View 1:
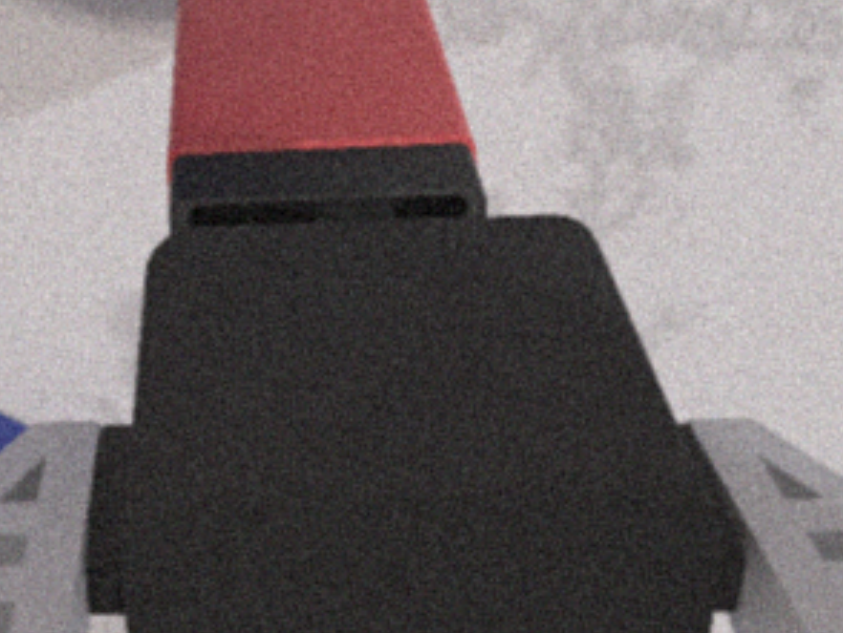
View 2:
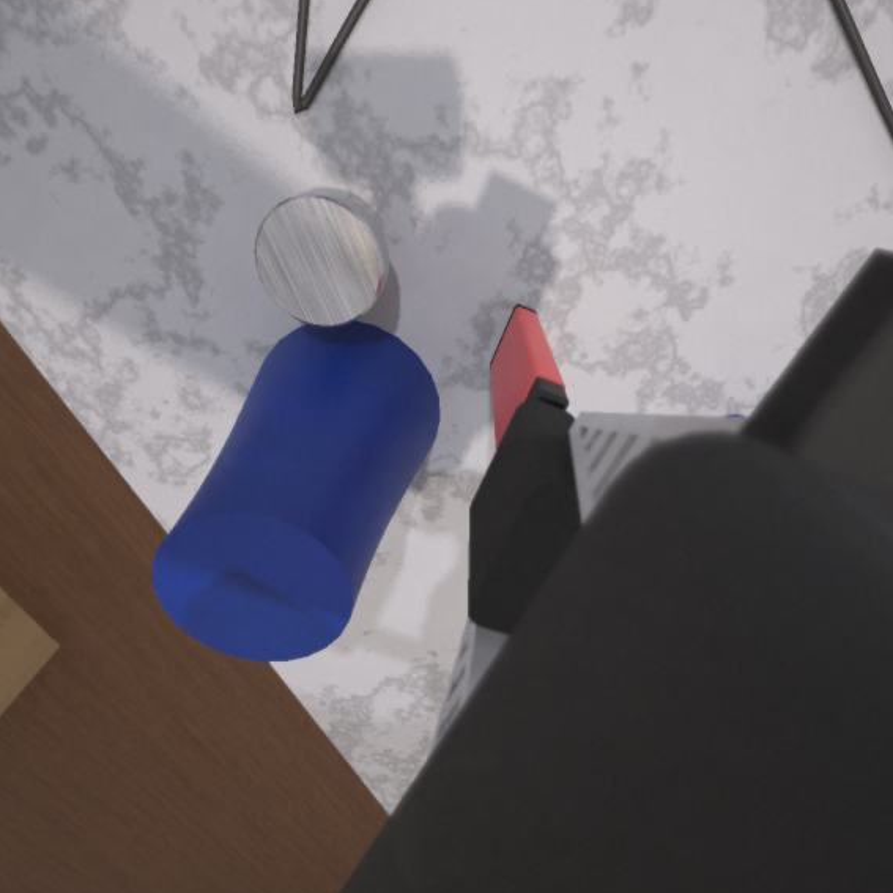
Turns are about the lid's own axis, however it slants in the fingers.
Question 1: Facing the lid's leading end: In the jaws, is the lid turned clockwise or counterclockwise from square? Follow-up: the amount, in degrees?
2° clockwise
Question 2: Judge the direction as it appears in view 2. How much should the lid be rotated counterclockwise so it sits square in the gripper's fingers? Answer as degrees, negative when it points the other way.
-2
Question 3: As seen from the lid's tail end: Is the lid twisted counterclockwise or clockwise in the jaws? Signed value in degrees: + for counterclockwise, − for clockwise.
+2
